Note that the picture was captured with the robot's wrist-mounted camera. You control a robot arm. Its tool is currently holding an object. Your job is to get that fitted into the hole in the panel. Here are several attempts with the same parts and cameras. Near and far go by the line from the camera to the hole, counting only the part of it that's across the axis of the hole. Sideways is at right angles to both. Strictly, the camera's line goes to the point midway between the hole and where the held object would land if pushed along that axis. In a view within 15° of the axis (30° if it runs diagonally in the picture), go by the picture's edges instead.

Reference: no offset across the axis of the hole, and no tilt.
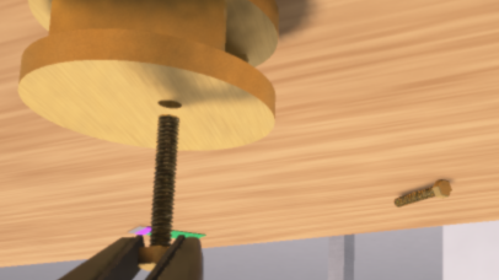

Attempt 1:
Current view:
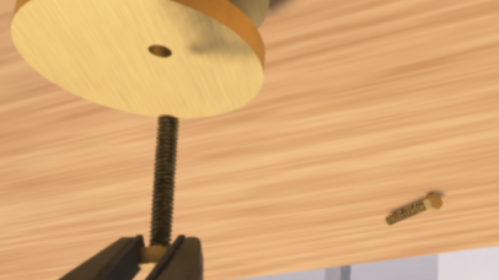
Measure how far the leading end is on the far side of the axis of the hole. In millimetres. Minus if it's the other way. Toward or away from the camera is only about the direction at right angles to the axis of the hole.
0.2

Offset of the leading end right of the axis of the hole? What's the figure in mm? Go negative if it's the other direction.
3.5

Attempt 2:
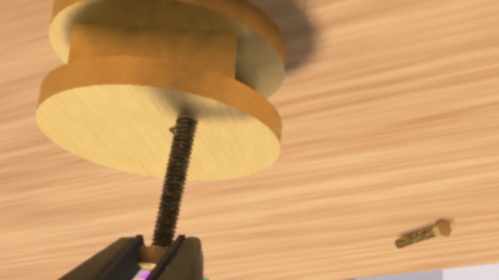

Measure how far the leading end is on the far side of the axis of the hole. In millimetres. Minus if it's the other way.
-9.0

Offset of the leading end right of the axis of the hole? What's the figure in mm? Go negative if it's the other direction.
1.3
